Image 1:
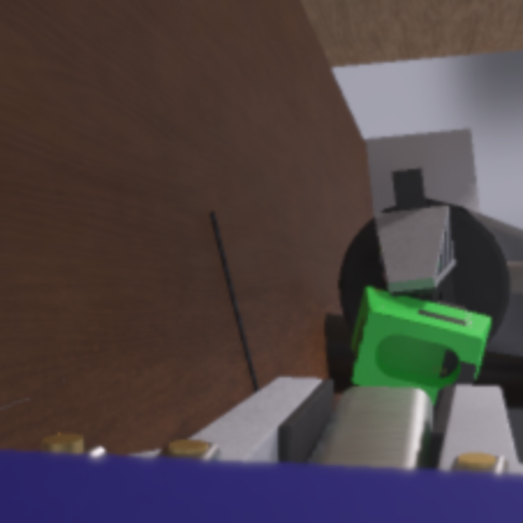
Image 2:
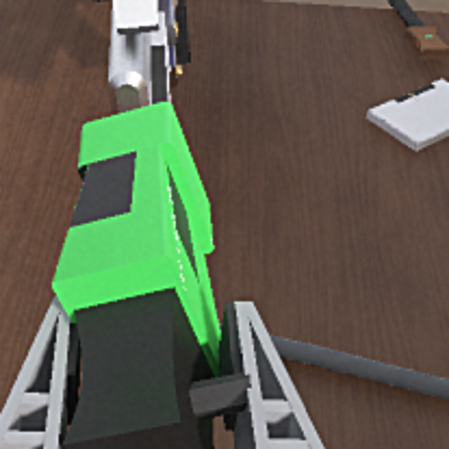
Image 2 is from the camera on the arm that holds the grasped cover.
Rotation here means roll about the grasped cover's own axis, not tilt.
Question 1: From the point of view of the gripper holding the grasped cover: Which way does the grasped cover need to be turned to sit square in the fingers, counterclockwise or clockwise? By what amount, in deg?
21° clockwise
